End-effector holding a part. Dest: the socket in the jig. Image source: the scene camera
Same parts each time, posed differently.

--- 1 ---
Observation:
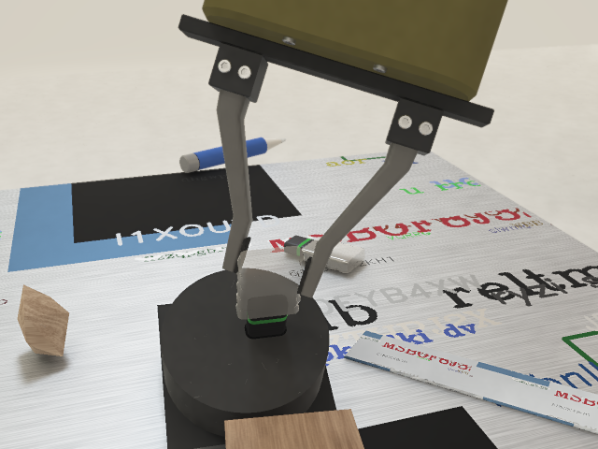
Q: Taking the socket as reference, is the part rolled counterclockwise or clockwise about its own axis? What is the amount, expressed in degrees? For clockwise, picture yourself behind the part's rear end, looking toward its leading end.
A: 0 deg

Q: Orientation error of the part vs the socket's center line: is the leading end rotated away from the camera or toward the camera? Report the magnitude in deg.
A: 0 deg

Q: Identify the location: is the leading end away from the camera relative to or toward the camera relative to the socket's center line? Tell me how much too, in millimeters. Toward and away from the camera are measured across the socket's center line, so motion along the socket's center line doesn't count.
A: toward, 0.1 mm

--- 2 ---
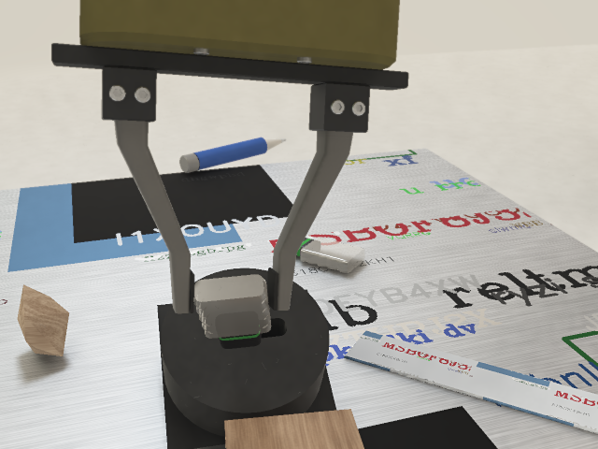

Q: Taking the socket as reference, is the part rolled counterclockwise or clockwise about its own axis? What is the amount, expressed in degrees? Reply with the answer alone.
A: clockwise, 4 deg

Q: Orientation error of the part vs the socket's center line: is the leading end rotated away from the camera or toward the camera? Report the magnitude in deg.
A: away, 11 deg

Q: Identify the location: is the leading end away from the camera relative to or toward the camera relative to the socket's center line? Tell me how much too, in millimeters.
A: toward, 12.7 mm

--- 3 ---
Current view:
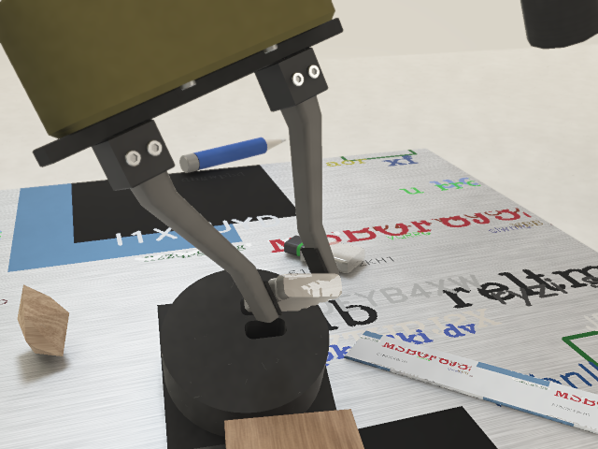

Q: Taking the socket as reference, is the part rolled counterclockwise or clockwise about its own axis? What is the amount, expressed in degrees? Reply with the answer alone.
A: counterclockwise, 2 deg

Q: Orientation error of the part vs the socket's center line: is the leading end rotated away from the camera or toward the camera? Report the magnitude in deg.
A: away, 23 deg

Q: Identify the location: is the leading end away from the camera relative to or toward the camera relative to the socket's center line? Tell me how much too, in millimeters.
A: away, 3.0 mm

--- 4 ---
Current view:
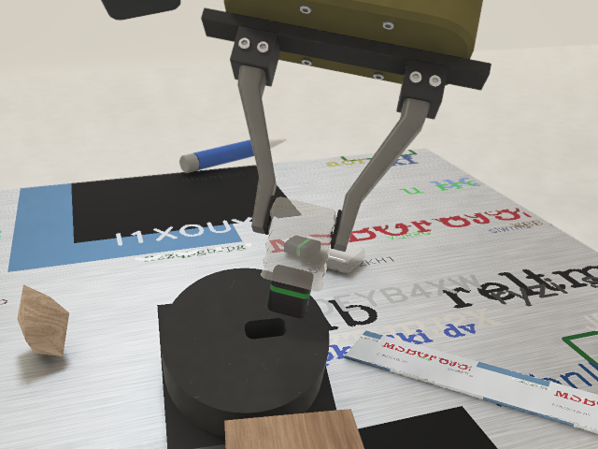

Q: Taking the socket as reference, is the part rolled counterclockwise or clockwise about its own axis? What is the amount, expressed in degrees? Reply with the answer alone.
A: clockwise, 26 deg

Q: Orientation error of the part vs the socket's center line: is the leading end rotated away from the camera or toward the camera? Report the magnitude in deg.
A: toward, 20 deg

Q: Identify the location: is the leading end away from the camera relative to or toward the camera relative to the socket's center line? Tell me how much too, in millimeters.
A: away, 2.8 mm

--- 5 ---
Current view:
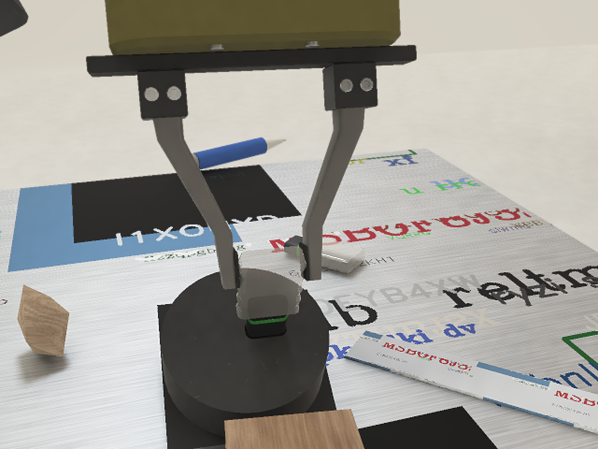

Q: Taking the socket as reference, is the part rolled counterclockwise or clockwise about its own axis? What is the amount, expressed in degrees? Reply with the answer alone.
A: 0 deg

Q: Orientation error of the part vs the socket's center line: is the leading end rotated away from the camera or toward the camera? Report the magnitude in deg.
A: 0 deg

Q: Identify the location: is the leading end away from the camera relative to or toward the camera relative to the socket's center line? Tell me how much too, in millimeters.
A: 0.0 mm

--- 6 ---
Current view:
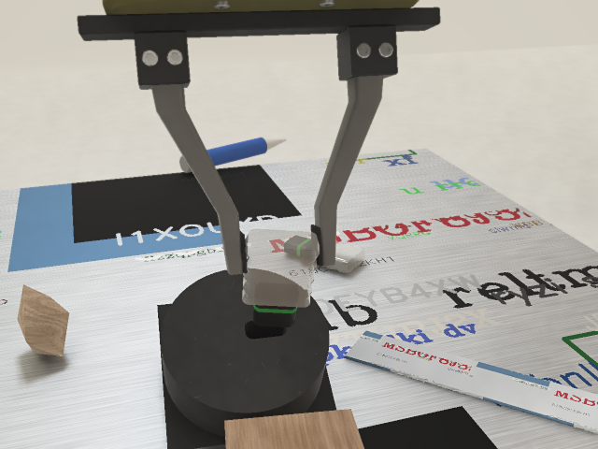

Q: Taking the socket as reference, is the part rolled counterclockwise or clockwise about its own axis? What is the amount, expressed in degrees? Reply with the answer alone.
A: clockwise, 11 deg

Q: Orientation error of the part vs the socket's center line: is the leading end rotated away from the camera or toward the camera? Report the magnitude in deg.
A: 0 deg

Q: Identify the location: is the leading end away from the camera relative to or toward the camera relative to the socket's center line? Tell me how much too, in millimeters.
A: toward, 9.9 mm

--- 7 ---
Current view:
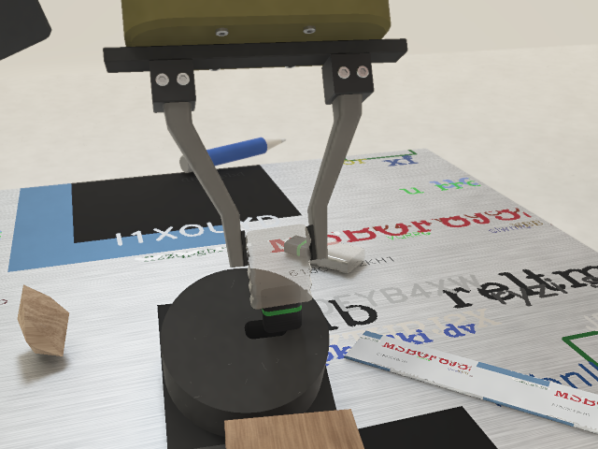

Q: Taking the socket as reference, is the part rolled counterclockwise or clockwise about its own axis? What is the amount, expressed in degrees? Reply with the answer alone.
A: 0 deg

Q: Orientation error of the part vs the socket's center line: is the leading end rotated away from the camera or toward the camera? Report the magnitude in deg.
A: toward, 12 deg

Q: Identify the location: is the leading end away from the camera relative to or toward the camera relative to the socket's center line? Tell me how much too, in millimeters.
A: away, 1.7 mm

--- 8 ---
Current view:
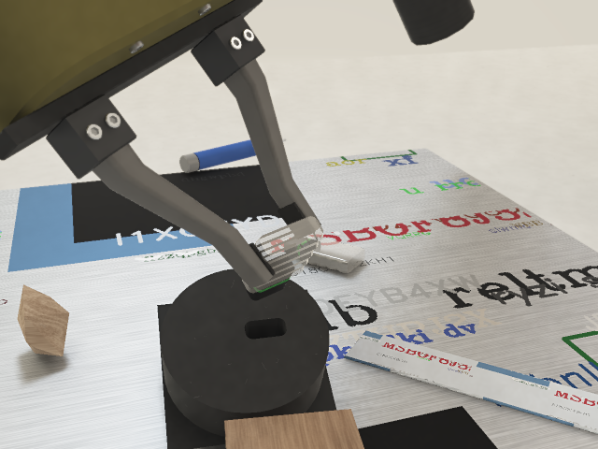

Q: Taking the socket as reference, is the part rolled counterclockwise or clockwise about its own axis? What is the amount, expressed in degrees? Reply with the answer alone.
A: counterclockwise, 21 deg

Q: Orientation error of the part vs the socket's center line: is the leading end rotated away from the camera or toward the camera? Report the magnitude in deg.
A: away, 13 deg

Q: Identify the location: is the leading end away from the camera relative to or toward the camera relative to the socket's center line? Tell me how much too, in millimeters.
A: away, 7.2 mm
